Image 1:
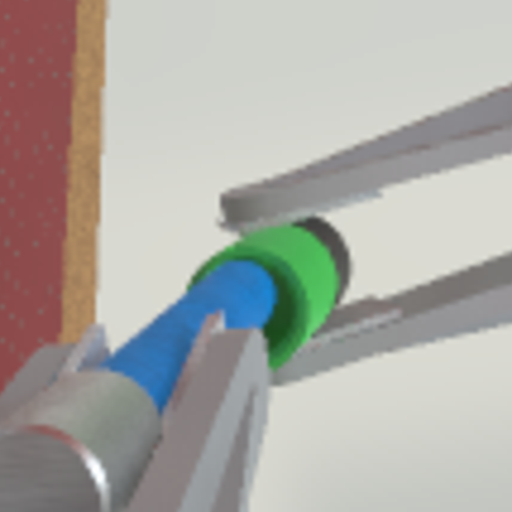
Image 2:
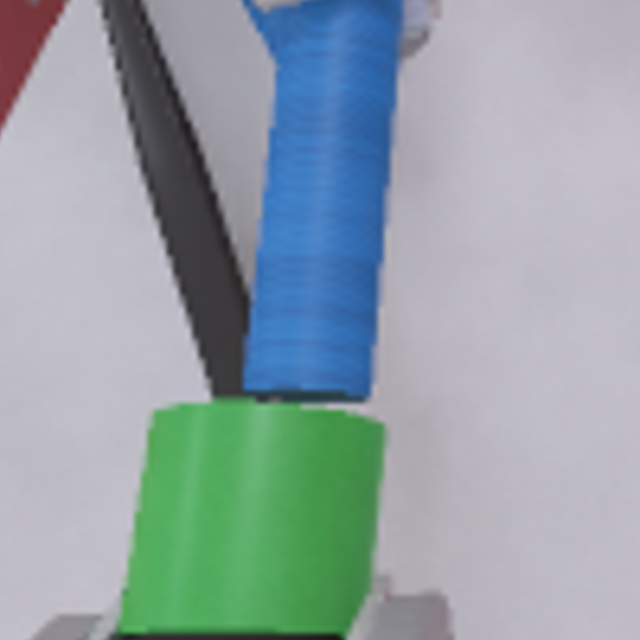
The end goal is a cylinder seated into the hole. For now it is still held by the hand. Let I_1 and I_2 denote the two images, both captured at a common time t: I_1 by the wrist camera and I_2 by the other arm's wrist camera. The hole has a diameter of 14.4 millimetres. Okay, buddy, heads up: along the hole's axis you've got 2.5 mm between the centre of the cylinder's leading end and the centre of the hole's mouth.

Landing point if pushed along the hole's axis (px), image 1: [244, 292]
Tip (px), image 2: [307, 396]
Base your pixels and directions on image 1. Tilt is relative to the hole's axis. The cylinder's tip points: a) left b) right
a
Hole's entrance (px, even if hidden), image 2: [271, 424]
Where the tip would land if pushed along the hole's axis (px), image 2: [304, 424]
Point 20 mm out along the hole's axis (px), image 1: [197, 352]
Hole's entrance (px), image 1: [245, 311]
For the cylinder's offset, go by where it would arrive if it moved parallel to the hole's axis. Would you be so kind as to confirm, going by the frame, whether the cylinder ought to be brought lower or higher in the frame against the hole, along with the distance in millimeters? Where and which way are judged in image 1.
Lower, 3 mm
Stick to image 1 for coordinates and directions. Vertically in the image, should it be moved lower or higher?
Lower
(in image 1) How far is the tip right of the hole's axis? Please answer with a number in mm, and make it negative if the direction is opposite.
0
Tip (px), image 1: [238, 296]
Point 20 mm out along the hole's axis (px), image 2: [298, 211]
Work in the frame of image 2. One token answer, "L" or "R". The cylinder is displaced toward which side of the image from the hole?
R
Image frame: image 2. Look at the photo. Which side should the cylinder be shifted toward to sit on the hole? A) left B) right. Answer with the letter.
A
